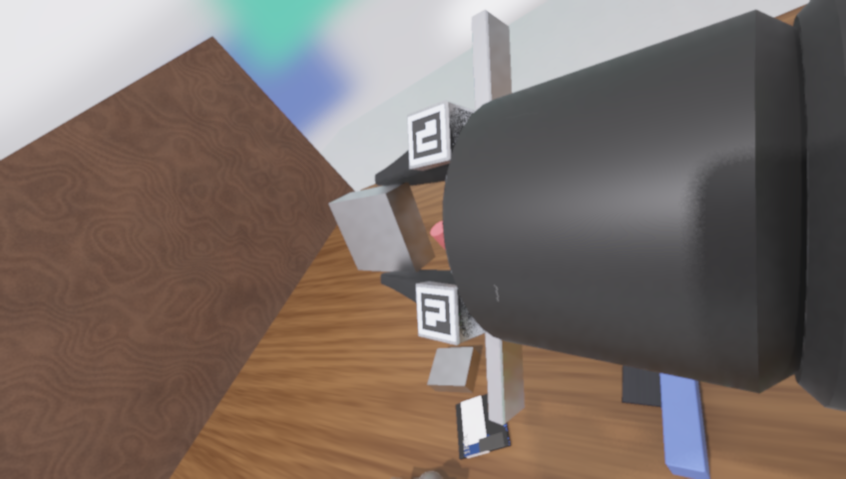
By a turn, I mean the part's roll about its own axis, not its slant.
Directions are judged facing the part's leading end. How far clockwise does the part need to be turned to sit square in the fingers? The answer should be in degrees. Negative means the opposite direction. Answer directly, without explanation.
-24
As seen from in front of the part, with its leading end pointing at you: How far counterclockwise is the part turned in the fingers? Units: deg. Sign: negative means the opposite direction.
-24
